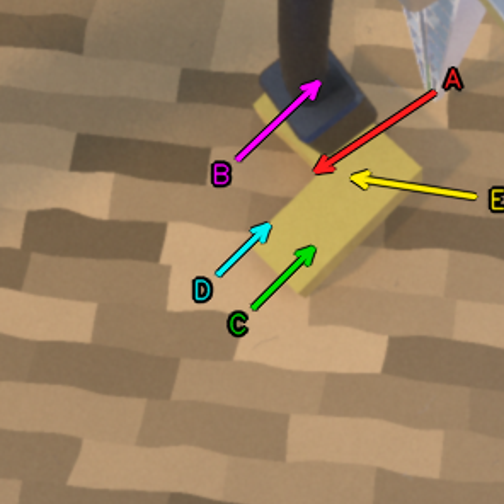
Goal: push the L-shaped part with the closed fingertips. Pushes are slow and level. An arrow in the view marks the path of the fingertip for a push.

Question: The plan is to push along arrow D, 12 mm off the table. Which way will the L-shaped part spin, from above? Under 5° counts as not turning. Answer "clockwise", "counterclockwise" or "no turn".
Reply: no turn
